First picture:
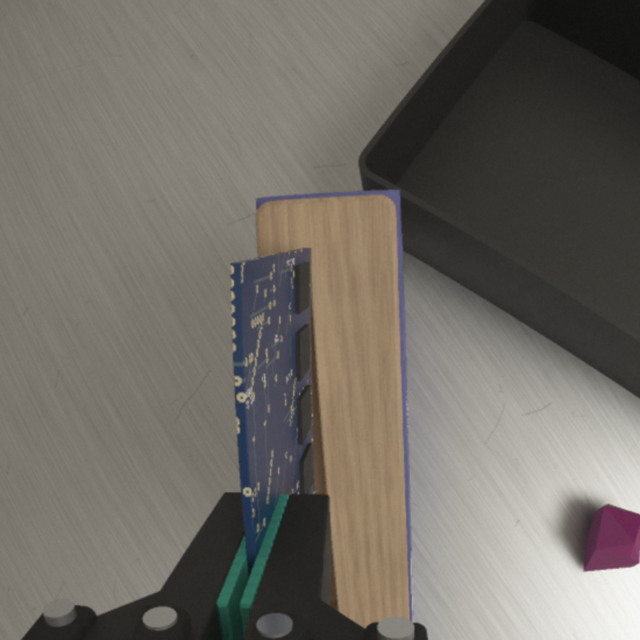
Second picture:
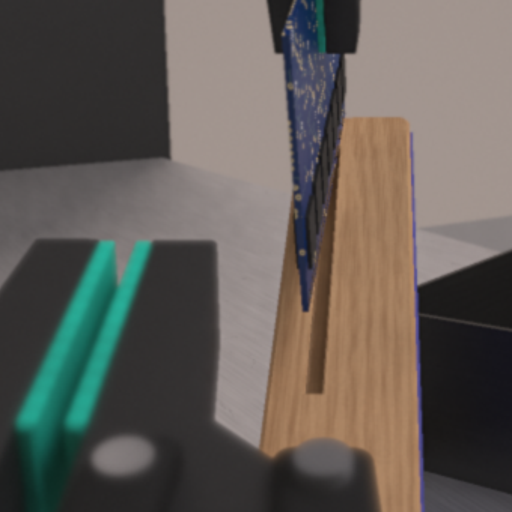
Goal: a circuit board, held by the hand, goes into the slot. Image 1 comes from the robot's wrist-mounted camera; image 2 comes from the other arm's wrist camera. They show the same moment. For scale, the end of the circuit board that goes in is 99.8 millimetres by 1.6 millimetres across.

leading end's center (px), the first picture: (310,449)
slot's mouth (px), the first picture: (316,462)
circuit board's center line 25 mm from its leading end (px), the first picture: (295,486)
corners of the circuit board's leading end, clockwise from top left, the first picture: (304,258), (311,258), (320,609), (315,609)
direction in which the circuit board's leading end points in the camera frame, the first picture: [-0.02, -0.32, 0.95]
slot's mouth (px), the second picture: (324,252)
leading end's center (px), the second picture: (326,198)
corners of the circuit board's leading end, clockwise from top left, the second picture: (339,118), (344,118), (310,305), (303,305)
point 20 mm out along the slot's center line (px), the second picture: (320,192)
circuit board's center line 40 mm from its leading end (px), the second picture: (319,63)
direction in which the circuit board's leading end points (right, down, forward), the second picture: [0.03, 0.87, 0.49]
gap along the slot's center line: 11 mm
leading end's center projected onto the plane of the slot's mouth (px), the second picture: (329,232)
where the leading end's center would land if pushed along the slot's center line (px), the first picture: (316,432)

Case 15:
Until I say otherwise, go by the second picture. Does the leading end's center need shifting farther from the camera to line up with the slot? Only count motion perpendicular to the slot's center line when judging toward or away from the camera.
no

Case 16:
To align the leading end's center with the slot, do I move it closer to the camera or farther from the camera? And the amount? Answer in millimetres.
closer, 9 mm

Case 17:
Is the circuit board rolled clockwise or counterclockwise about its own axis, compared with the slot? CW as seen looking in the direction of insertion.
clockwise

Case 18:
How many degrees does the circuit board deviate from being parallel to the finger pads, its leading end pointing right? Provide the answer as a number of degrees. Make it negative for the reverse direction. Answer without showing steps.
0

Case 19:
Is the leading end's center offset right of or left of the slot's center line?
right

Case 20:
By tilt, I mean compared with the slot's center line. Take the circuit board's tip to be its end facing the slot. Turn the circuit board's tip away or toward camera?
away

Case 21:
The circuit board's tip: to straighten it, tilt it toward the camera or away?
Away, by 5°.

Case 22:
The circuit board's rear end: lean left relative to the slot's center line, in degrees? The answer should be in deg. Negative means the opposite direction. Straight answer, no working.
0

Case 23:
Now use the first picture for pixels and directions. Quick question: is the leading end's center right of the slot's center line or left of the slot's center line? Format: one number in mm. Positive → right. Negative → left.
-2

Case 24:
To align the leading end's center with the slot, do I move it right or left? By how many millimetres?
right, 2 mm
